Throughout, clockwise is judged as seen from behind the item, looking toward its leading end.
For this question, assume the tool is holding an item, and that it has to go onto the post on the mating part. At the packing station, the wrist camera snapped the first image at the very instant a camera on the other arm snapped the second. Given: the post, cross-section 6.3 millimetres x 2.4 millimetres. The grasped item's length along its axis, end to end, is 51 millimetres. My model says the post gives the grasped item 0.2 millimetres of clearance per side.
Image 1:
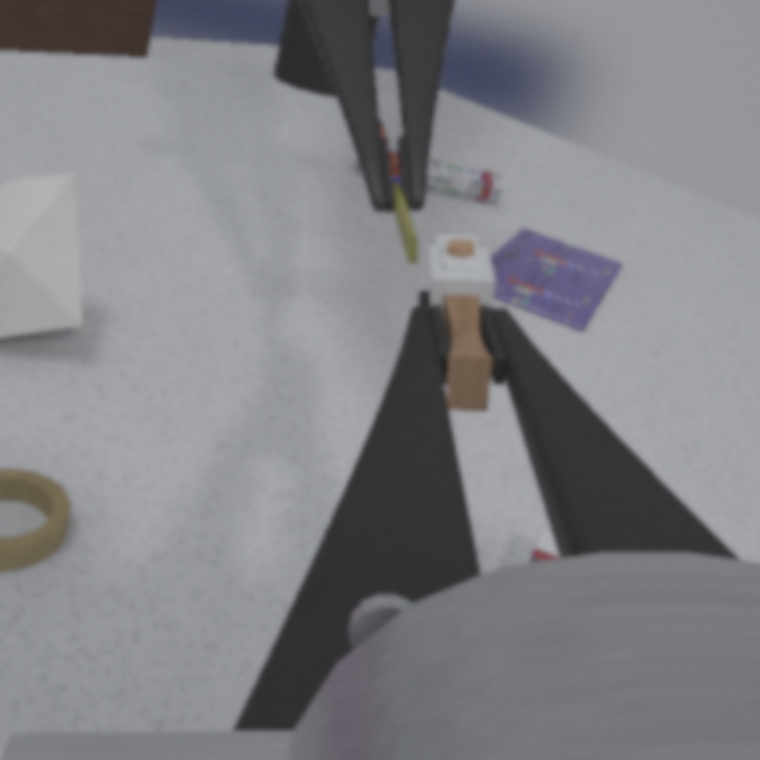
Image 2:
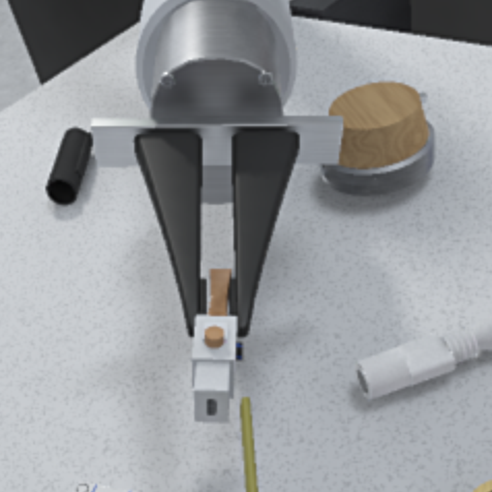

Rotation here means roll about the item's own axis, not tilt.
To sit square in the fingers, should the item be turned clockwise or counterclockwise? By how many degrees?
0°
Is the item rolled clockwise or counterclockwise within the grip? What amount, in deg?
0°
